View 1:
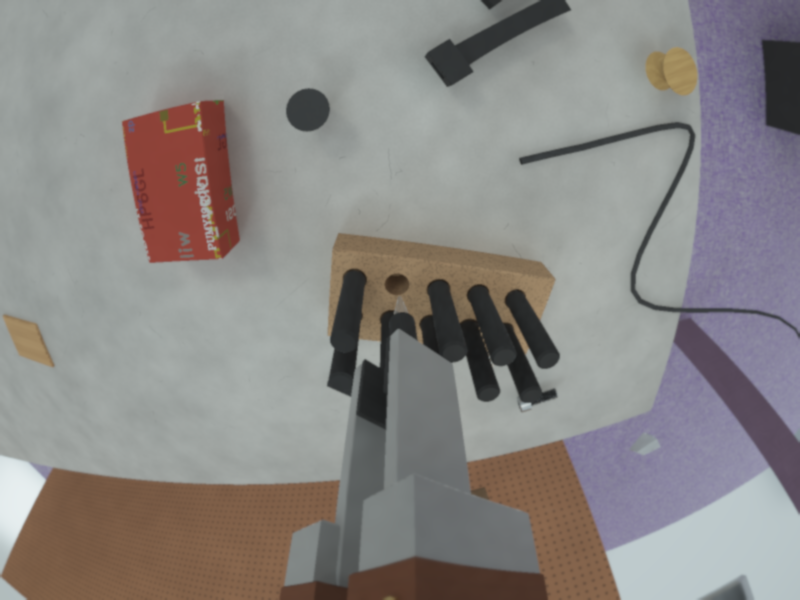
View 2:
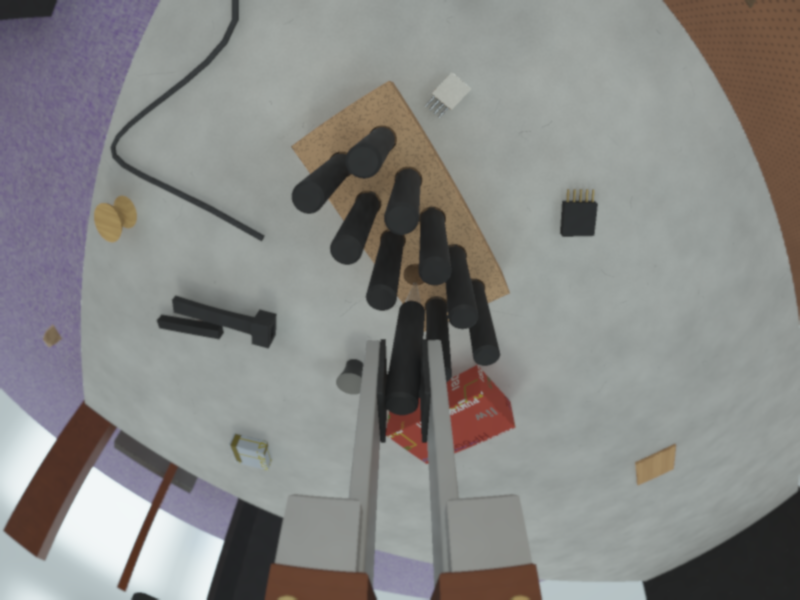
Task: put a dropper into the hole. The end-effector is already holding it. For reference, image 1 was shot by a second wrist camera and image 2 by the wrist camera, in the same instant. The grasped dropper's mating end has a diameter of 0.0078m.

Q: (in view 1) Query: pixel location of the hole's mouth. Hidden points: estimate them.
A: (397, 284)
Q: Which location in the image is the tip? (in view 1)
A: (399, 297)
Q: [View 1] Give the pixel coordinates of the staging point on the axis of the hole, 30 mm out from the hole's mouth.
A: (398, 319)
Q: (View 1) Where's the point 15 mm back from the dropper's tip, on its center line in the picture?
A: (401, 314)
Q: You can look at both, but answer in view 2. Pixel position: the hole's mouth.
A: (415, 274)
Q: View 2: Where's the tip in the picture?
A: (415, 283)
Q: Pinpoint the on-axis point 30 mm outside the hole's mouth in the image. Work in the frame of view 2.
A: (413, 311)
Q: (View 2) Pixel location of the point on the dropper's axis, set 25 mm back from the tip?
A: (411, 317)
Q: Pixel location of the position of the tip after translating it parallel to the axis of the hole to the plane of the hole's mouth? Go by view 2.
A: (415, 272)
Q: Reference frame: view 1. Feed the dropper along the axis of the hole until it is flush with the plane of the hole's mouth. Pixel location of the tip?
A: (399, 286)
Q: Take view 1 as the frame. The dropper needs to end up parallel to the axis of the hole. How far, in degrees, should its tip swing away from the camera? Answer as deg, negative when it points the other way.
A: -2
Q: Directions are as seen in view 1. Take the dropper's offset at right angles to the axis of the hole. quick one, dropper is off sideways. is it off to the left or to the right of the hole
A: to the right
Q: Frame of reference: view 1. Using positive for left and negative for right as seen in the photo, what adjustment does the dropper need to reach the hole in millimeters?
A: +0.9 mm
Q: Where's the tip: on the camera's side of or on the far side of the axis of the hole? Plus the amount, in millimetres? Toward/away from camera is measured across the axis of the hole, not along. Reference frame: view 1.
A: 0.9 mm to the far side
